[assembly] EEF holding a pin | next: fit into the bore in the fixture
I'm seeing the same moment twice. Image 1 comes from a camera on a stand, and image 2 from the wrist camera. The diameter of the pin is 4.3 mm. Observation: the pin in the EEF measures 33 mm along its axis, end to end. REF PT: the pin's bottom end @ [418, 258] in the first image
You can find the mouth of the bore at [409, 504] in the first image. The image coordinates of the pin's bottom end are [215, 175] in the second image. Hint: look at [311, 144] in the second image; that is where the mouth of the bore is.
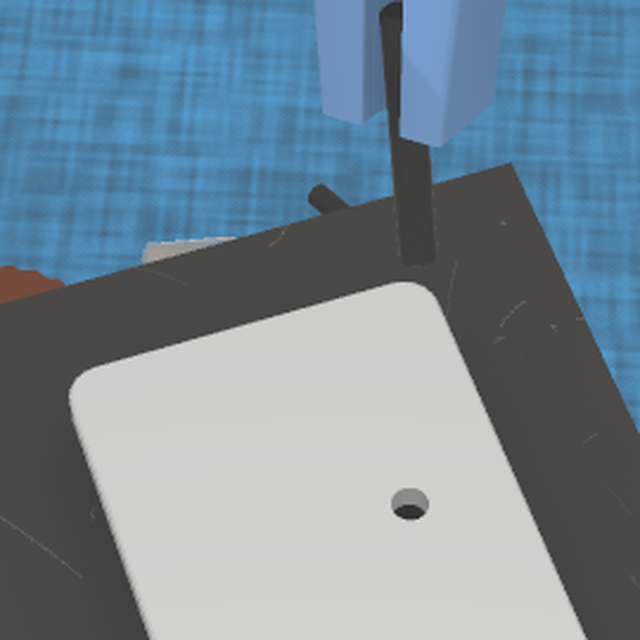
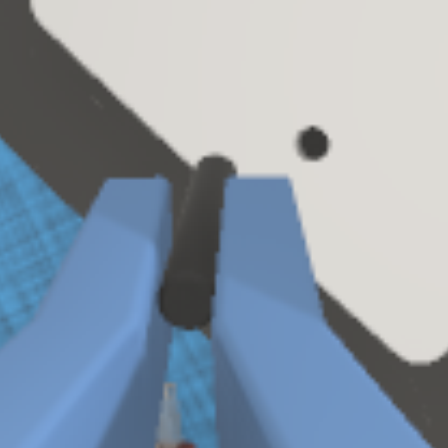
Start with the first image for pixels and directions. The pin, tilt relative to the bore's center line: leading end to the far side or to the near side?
Near side
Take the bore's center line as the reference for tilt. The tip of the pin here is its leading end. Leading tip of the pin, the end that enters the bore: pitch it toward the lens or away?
Away
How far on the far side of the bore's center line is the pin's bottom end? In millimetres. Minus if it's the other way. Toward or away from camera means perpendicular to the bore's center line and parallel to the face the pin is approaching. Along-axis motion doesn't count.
-0.1
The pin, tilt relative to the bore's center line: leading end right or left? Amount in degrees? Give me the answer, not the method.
Right, 5.0°
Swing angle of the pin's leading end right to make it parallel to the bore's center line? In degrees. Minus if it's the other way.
-5.0
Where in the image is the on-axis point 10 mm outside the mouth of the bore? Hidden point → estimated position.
[411, 462]
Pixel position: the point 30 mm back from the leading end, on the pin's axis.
[401, 35]
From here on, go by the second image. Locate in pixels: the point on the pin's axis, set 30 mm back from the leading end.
[191, 286]
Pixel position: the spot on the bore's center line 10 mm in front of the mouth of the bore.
[298, 148]
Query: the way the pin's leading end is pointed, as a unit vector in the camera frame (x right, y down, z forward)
[0.02, -0.15, 0.99]
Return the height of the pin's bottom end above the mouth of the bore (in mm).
53.6 mm
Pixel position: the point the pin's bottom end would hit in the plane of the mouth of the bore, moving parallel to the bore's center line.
[312, 143]
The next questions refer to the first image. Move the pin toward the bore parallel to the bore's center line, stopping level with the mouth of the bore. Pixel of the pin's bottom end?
[409, 504]
